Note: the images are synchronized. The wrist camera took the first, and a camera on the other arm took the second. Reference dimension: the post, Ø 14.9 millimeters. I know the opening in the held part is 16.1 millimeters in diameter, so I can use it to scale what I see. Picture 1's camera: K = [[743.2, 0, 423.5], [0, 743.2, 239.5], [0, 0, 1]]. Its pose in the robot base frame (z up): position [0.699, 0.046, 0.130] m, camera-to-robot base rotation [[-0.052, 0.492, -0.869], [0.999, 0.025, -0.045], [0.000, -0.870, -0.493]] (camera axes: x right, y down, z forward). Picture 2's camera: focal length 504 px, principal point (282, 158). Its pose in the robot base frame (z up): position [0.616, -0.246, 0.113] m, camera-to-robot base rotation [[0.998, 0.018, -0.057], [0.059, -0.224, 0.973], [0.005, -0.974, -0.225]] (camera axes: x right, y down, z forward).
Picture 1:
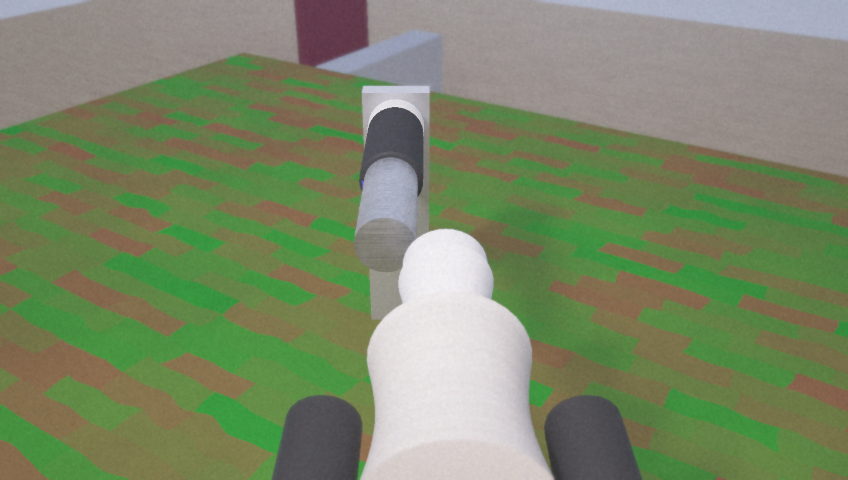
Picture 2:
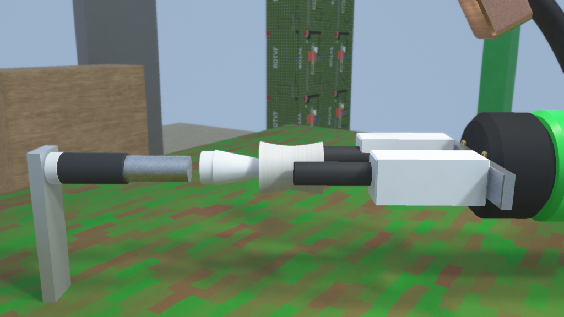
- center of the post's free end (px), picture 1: (385, 245)
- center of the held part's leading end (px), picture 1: (445, 265)
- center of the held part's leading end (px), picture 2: (201, 167)
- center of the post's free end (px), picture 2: (189, 168)
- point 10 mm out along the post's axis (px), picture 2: (207, 169)
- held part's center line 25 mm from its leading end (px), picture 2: (243, 167)
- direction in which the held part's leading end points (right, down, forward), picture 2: [-1.00, -0.01, 0.01]
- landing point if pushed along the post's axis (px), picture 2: (194, 167)
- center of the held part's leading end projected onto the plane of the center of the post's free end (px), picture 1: (444, 255)
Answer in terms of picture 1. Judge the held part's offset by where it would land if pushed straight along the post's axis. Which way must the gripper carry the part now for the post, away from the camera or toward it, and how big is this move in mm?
Toward the camera, 2 mm.
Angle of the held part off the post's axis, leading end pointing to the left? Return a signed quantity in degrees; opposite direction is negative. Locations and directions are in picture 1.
0
